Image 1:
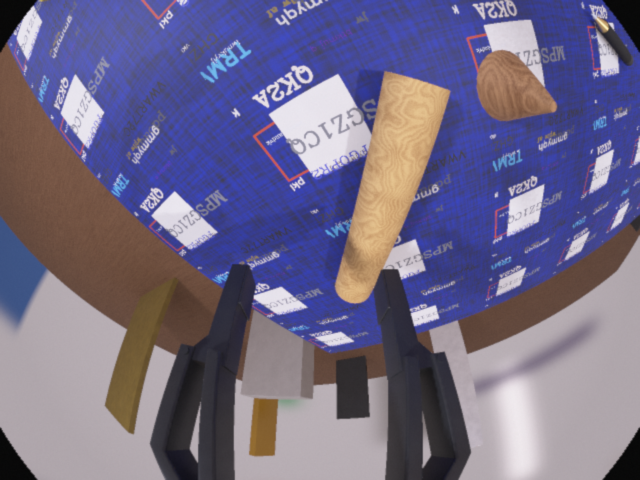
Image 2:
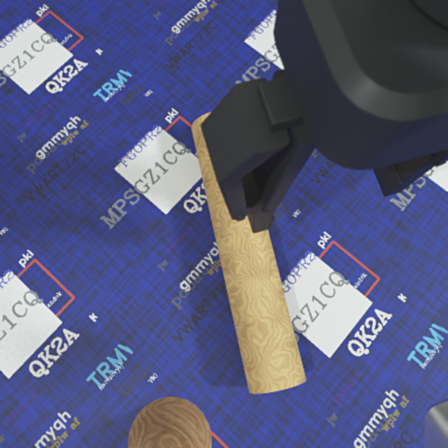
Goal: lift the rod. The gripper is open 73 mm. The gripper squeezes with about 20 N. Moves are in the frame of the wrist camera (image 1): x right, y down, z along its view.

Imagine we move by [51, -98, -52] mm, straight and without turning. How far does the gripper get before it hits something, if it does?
All the way

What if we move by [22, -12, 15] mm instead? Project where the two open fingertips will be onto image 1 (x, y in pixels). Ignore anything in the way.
[292, 254] and [402, 257]

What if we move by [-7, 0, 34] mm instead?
[256, 268] and [356, 272]
